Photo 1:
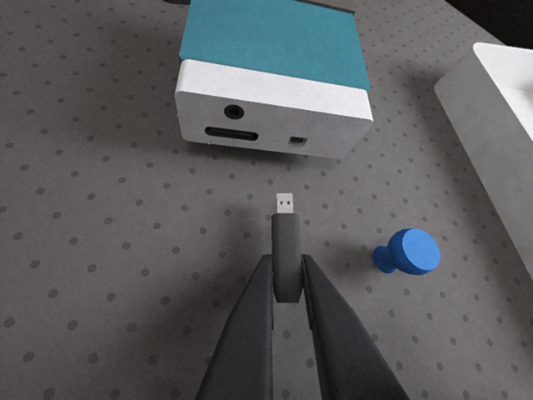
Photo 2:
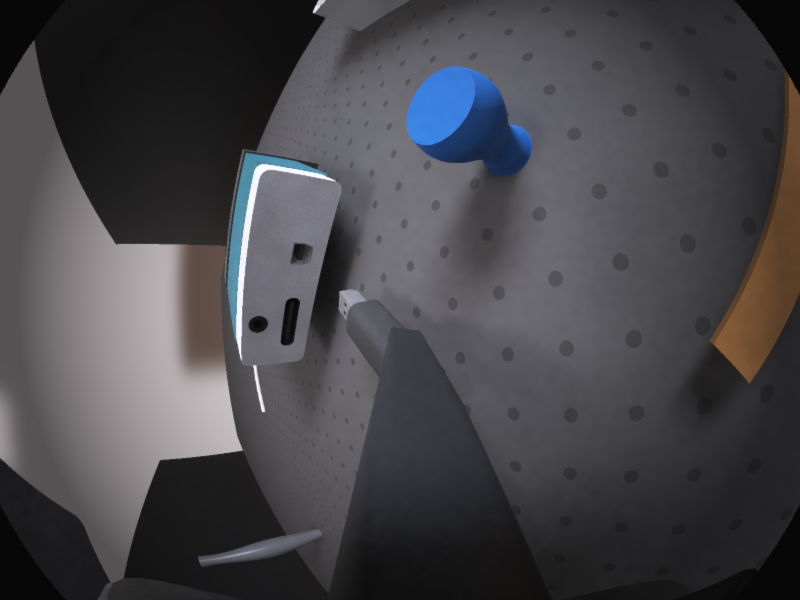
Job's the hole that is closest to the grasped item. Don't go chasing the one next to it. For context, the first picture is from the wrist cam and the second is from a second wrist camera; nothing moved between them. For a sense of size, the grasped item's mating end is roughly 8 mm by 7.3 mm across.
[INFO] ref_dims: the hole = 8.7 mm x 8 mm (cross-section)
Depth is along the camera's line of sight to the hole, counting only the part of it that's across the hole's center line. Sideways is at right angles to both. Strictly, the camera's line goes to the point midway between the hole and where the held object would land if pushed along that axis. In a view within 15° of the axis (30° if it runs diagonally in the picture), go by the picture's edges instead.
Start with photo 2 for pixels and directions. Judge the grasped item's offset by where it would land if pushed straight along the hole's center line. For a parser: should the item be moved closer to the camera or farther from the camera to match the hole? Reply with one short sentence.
It should be moved closer to the camera.
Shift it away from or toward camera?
Toward
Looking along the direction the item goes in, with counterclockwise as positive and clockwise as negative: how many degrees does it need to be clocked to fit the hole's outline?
-11°
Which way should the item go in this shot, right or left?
It should go left.
